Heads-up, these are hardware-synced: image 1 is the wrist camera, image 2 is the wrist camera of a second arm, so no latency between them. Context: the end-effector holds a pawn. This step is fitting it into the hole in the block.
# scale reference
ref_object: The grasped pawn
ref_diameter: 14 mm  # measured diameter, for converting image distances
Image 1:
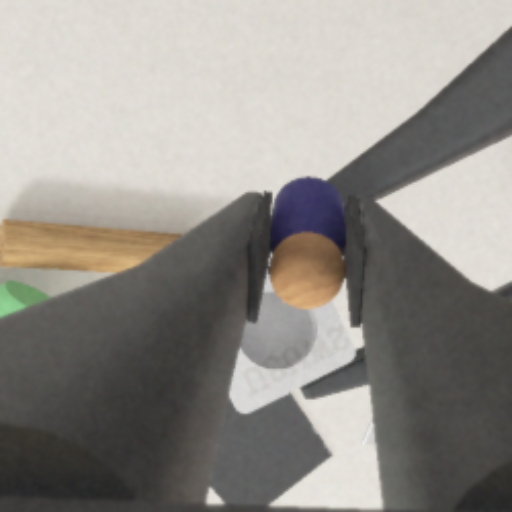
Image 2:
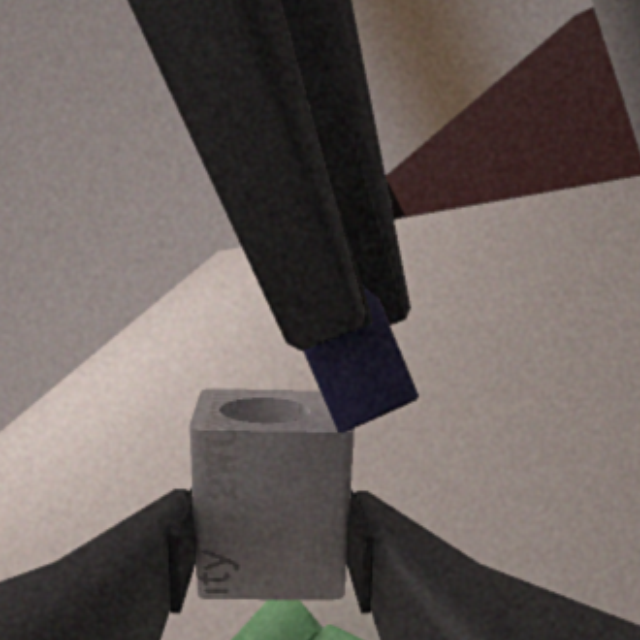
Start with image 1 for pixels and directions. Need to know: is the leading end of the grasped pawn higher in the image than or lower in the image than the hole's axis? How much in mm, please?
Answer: higher, 23.2 mm
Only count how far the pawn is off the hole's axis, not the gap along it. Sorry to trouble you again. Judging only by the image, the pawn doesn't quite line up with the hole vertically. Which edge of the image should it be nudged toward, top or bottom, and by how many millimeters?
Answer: Bottom, 23.2 mm
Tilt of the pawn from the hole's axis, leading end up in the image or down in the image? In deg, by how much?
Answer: up, 31 degrees
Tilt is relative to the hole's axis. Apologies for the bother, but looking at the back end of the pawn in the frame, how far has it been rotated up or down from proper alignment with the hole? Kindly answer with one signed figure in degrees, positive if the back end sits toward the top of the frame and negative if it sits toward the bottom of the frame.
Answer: -31°
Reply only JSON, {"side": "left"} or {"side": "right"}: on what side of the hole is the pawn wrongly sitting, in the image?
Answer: {"side": "right"}
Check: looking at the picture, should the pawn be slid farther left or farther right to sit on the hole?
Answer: Farther left
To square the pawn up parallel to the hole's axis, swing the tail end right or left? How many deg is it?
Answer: right, 5 degrees
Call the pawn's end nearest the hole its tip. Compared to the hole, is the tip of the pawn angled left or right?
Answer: Right.
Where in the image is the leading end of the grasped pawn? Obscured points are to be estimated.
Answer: (308, 209)
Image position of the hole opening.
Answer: (276, 328)
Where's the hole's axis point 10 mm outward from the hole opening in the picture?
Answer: (279, 327)
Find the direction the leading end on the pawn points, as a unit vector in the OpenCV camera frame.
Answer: [-0.03, -0.41, 0.91]
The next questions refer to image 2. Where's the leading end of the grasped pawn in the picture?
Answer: (379, 416)
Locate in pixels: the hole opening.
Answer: (265, 409)
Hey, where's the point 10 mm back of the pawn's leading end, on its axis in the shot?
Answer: (354, 357)
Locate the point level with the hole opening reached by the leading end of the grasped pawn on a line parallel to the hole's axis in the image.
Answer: (377, 439)
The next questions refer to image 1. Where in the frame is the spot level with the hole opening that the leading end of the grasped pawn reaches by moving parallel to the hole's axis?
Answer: (307, 213)
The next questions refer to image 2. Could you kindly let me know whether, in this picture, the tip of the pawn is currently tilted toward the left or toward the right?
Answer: The tip is tilted toward the right.
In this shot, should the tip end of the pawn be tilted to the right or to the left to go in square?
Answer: It should be tilted to the left.
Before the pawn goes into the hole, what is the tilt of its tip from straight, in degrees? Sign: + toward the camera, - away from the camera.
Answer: +18°
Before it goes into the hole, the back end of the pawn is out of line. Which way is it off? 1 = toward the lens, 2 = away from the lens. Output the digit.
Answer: 2
